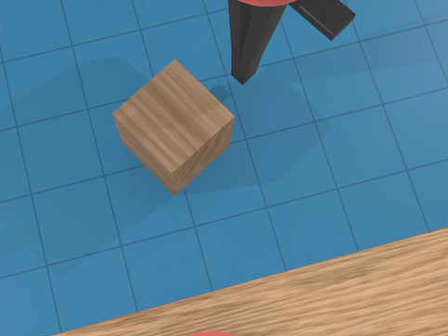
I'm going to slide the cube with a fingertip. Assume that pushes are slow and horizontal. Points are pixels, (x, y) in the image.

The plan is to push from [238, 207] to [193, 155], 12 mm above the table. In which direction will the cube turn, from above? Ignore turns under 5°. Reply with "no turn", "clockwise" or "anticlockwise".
no turn
